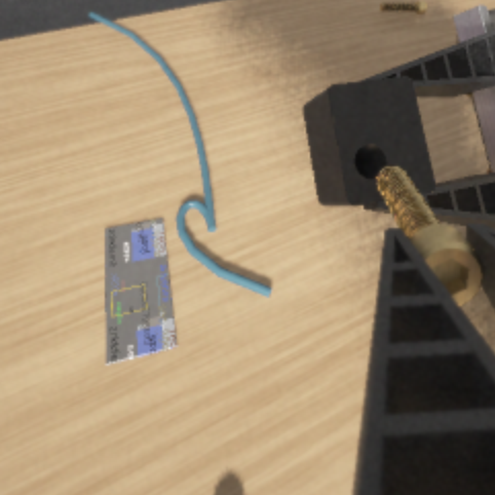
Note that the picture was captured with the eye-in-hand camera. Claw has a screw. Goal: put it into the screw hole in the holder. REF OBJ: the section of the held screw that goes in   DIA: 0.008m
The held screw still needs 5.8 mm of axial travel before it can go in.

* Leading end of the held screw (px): [391, 179]
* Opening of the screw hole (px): [370, 161]
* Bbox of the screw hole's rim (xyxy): [354, 144, 386, 179]
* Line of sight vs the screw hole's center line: 23 degrees
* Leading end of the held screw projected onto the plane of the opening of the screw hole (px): [382, 180]
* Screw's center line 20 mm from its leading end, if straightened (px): [430, 175]

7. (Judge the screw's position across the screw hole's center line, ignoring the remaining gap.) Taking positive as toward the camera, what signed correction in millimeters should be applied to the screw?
+2 mm

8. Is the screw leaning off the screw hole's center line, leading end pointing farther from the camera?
Yes

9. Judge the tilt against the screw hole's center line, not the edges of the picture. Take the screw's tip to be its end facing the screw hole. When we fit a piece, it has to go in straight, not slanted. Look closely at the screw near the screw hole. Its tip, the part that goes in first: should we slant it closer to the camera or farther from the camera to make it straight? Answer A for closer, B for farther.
A

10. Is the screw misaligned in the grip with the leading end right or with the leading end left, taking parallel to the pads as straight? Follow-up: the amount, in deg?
0 degrees

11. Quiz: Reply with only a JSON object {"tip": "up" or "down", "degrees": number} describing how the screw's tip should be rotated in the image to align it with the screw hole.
{"tip": "down", "degrees": 22}

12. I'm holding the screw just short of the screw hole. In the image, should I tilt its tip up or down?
Down
